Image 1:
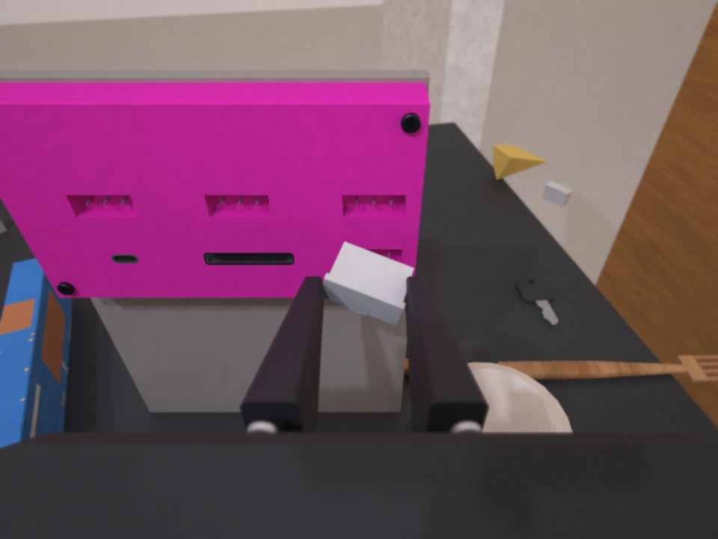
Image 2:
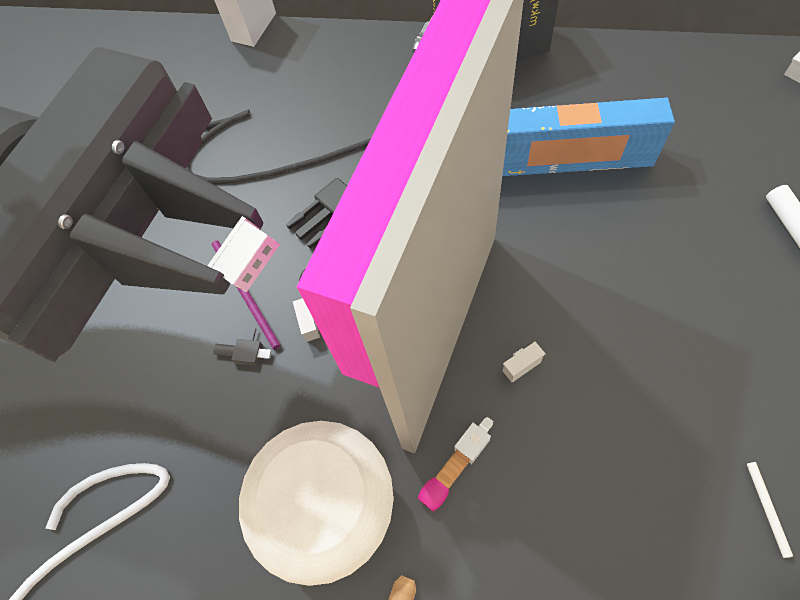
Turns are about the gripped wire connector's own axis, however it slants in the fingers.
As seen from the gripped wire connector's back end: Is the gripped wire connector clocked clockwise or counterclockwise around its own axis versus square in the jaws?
Clockwise

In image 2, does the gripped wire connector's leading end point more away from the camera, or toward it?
Toward
